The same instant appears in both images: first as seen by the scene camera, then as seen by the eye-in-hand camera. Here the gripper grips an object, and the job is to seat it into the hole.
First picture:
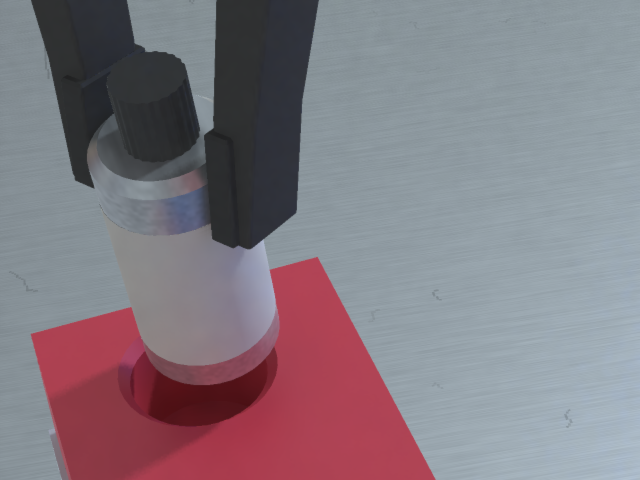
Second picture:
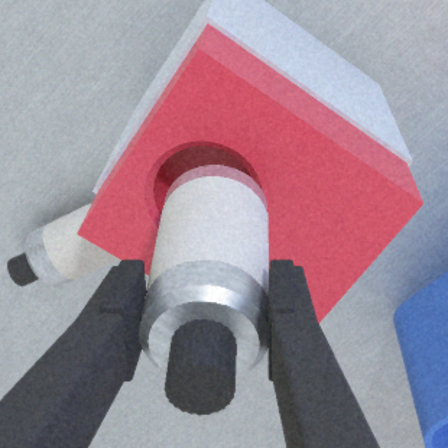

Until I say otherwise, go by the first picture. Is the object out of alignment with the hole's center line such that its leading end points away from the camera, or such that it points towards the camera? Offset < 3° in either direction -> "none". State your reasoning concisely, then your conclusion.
If it were straight, the object would be seen about 47° from end-on
It's seen about 42° from end-on
Its tail end leans 47 - 42 = 5° towards the camera, so its leading end points away from the camera
Answer: away
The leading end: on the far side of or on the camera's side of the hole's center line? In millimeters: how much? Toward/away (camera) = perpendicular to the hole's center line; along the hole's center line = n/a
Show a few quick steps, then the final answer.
The first picture: leading end at [213, 338], hole at [197, 367]
The second picture: leading end at [216, 206], hole at [203, 197]
Let g be the gap along the axis, d the offset away from the first picture's camera, and s the offset to the right in the first picture
s ≈ 3.7 mm
In the first picture it looks 4.8 mm out along the axis: 0.71 g + 0.7 d - 0.01 s = 4.8
In the second picture it looks 1.6 mm out along the axis: 0.42 g - 0.49 d - 0.77 s = 1.6
Solving: g = 8.5 mm, d = -1.8 mm
Answer: camera's side, 1.8 mm
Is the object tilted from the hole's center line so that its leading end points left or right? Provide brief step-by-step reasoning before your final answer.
Leading end at [213, 338]
50 mm back along its center line: [160, 133]
If it were straight, that would be at [180, 112]
The difference has a component of 22.6 px left
At about 6.34 px/mm, that's 22.6 / 6.34 = 3.6 mm
Its tail end leans asin(3.6 / 50) = 4° that way, so its leading end points right
Answer: right
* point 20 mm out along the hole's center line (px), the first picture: [185, 287]
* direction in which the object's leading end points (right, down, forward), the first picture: [0.11, 0.69, 0.72]
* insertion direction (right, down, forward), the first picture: [0.06, 0.76, 0.65]
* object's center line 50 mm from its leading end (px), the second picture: [203, 345]
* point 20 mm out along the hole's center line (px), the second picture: [196, 233]
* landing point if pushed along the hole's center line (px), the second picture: [218, 192]
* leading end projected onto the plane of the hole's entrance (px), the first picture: [218, 371]
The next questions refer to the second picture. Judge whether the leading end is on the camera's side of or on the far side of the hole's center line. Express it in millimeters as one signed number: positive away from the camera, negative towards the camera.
-2.1
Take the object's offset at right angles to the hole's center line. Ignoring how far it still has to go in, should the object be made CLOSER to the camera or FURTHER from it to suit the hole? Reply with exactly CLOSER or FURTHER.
FURTHER
